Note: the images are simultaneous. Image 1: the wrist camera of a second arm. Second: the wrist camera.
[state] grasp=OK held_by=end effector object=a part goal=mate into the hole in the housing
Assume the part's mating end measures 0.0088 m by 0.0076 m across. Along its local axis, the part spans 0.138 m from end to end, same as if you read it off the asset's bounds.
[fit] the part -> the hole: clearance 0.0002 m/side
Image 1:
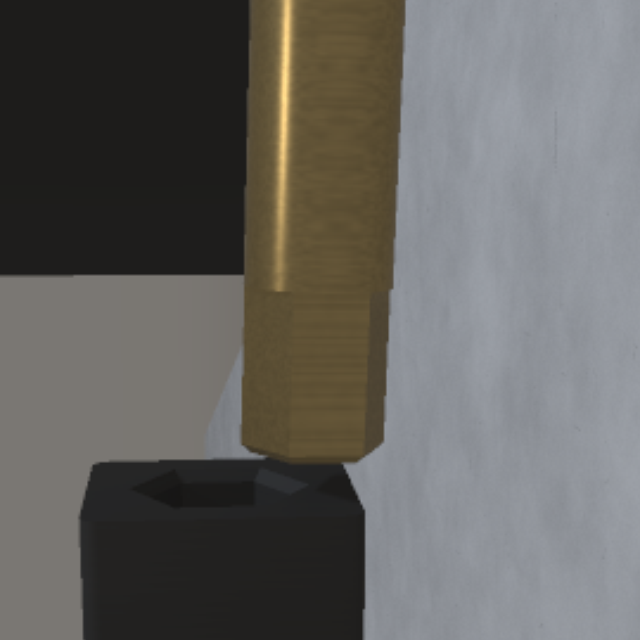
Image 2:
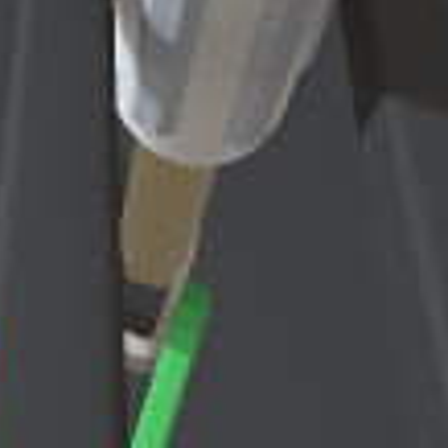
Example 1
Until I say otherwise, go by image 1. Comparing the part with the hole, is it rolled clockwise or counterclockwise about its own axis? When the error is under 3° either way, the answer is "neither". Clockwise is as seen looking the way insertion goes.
counterclockwise
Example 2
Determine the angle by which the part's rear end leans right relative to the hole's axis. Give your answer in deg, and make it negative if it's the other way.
2
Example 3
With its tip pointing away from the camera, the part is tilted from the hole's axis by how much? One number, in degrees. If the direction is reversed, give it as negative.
-1
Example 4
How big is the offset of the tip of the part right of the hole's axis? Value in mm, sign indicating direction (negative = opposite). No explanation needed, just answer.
5.7
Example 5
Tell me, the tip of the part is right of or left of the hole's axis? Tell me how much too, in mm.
right, 5.7 mm
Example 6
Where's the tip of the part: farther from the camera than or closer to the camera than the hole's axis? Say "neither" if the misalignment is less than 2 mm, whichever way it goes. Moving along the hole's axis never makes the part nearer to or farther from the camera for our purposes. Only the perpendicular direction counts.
neither
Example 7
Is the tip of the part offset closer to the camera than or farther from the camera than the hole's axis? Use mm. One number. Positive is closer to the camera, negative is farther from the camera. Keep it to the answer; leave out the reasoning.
0.9
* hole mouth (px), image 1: [219, 486]
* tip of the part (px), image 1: [312, 451]
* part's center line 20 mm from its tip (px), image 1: [324, 111]
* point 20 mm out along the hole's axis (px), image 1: [213, 154]
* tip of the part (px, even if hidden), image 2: [152, 249]
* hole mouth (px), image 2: [113, 225]
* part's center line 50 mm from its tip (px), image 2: [186, 112]
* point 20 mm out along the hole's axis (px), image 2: [115, 175]
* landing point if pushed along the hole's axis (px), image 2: [152, 254]
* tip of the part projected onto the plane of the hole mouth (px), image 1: [312, 489]
